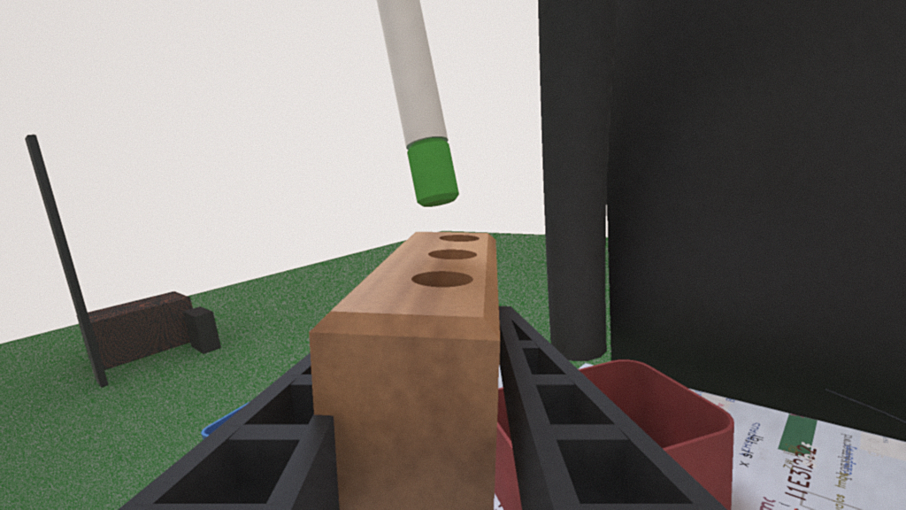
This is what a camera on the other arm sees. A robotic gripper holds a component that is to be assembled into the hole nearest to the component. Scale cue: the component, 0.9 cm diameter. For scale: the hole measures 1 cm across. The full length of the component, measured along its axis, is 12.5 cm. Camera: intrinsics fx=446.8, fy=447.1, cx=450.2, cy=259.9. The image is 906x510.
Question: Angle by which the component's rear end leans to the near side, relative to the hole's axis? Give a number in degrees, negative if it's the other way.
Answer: -15
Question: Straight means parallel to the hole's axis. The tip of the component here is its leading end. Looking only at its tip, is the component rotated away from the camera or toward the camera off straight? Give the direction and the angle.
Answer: Toward the camera, 15°
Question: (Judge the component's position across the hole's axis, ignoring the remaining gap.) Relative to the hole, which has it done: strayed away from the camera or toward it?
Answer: away
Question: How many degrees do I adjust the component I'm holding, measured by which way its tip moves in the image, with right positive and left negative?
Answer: -12°
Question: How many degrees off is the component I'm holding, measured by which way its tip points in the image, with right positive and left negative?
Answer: 12°
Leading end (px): (439, 203)
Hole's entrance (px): (452, 254)
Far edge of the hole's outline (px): (452, 249)
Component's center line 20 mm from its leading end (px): (420, 109)
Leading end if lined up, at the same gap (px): (453, 204)
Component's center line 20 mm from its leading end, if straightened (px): (439, 100)
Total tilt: 19°
